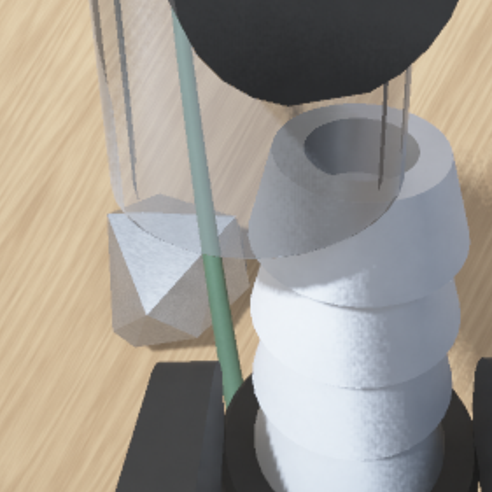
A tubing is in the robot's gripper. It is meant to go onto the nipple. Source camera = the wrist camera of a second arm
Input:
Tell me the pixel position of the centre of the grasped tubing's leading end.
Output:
(259, 164)
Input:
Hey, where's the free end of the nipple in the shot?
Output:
(361, 147)
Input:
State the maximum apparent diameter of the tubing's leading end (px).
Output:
292 px
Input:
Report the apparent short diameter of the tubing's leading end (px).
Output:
166 px
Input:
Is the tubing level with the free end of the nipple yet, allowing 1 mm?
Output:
yes
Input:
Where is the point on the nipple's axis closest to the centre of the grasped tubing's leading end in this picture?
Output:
(361, 145)
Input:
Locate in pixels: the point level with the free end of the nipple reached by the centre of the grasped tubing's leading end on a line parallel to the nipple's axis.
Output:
(259, 166)
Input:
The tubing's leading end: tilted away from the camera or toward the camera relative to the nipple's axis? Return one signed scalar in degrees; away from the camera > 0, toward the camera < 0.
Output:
0
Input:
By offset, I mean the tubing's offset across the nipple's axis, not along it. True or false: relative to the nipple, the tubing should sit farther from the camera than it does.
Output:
True
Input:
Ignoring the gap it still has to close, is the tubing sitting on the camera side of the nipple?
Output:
Yes
